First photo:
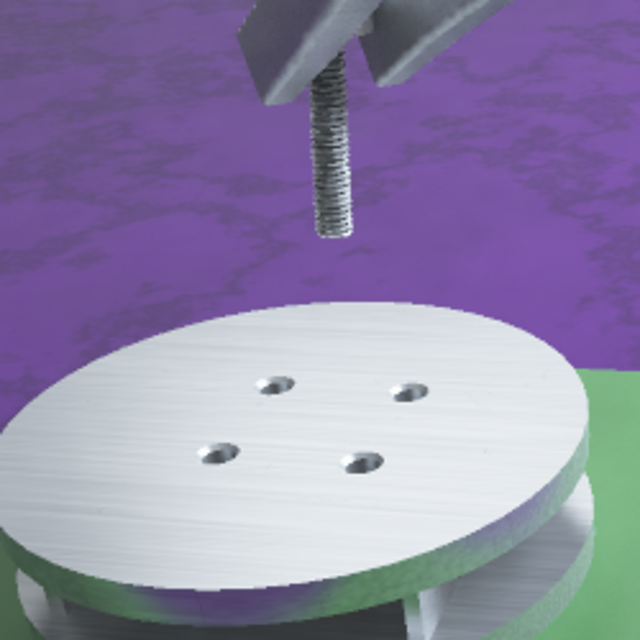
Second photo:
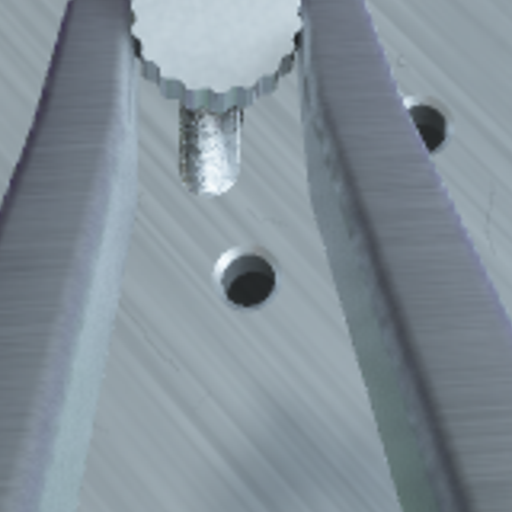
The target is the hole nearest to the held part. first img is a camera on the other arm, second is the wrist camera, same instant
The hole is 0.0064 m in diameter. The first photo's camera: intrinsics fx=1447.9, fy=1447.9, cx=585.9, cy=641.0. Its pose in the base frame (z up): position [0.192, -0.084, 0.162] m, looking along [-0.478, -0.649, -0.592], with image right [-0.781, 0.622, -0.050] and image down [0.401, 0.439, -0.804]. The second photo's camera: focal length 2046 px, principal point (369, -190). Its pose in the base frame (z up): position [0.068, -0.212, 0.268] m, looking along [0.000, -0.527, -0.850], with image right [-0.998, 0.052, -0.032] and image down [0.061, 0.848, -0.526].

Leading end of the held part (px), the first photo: (334, 232)
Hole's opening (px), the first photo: (361, 462)
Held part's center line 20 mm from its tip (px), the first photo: (328, 102)
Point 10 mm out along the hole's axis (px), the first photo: (353, 413)
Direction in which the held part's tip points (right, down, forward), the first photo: [-0.05, 0.84, 0.54]
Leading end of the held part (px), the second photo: (208, 169)
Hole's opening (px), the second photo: (247, 277)
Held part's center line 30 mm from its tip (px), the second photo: (215, 37)
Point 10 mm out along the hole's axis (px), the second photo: (240, 248)
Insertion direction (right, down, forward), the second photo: [0.03, 0.53, 0.85]
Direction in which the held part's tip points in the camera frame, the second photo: [-0.09, 0.52, 0.85]
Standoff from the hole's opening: 44.0 mm
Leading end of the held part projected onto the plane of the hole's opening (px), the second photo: (245, 311)
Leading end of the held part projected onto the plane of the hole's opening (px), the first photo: (371, 471)

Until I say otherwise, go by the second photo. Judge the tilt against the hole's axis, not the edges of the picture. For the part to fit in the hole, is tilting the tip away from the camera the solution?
No

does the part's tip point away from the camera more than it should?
yes

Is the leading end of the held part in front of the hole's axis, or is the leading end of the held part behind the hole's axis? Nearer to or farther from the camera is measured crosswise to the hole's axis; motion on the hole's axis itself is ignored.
In front

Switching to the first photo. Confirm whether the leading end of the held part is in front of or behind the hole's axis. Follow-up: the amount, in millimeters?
In front, 3.7 mm

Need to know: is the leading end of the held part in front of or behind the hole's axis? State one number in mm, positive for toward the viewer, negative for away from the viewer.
3.7

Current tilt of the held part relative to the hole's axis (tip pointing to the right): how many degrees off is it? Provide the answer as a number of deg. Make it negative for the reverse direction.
-6

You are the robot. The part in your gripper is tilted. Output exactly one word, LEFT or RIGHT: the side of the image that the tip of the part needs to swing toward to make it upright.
RIGHT
